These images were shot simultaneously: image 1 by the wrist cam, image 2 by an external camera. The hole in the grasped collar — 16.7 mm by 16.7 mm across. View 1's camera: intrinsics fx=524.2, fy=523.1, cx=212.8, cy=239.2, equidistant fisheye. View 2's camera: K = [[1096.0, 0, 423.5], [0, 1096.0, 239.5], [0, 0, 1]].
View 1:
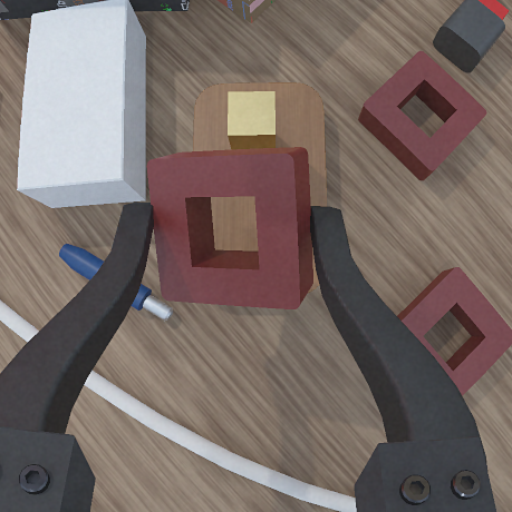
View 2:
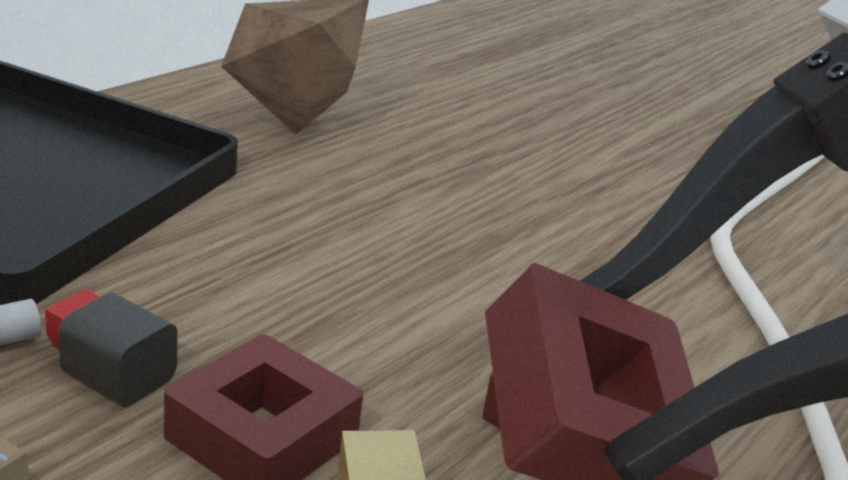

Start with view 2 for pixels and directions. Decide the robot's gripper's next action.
Tilt the grasped collar's top 28° left and 9° to the far side, pivoting on its bottom. Shift the grasped collar 32.0 mm left and 9.1 mm to the near side. Then push it straight on.
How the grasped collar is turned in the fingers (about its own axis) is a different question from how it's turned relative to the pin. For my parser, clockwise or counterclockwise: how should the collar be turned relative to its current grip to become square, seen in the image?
clockwise
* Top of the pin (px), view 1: (251, 112)
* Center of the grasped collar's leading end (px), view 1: (243, 218)
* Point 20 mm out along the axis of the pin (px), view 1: (247, 82)
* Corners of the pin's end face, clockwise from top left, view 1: (228, 92), (274, 91), (275, 134), (227, 135)
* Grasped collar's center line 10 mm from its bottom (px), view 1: (229, 228)
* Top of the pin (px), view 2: (383, 455)
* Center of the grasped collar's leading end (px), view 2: (571, 410)
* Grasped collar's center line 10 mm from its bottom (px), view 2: (606, 381)
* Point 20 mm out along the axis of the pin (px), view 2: (395, 366)
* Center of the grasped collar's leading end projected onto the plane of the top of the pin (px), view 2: (559, 458)
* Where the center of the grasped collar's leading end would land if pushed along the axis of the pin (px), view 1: (245, 226)
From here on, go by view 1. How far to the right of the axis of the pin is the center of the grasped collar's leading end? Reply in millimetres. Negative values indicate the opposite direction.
-7.3
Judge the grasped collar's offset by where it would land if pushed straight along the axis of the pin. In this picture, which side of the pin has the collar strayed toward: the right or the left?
It has strayed toward the left.
